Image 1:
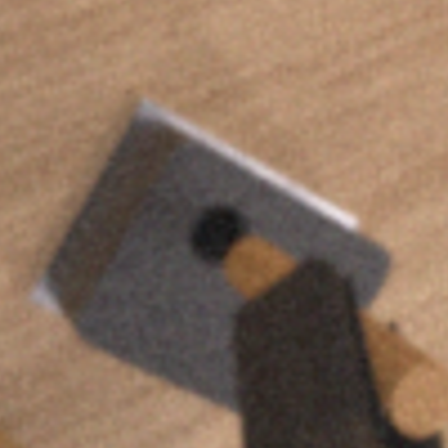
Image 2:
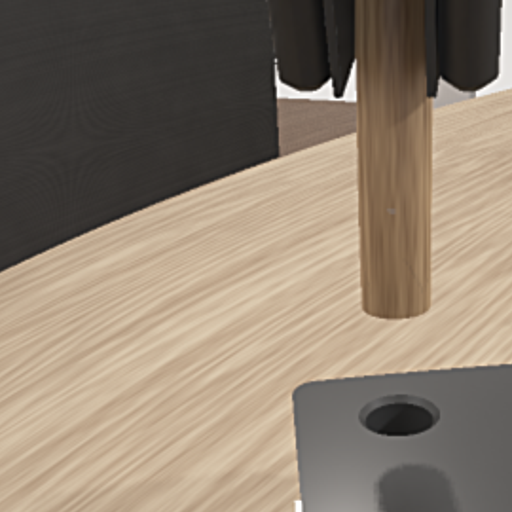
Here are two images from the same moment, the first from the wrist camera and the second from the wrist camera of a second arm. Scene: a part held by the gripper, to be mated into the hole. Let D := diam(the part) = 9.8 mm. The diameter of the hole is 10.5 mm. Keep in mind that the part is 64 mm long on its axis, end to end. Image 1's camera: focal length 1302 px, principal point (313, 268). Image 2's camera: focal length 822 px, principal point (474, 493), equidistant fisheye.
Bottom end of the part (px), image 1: (251, 265)
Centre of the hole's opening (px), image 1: (220, 236)
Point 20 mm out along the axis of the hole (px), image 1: (258, 265)
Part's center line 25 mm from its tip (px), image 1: (307, 309)
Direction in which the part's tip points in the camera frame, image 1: [-0.39, -0.27, 0.88]
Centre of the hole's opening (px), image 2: (399, 414)
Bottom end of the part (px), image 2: (396, 305)
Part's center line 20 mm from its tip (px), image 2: (394, 167)
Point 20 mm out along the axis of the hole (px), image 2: (397, 292)
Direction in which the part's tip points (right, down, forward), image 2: [-0.03, 0.81, 0.59]
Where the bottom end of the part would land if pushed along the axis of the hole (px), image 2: (398, 416)
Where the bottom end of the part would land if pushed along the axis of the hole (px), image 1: (217, 238)

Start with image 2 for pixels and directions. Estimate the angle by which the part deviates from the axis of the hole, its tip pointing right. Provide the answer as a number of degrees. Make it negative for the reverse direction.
0

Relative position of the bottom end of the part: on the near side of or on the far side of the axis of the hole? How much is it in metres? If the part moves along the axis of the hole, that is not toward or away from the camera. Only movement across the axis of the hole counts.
0.001 m to the near side

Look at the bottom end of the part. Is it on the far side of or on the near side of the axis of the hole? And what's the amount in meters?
0.001 m to the near side
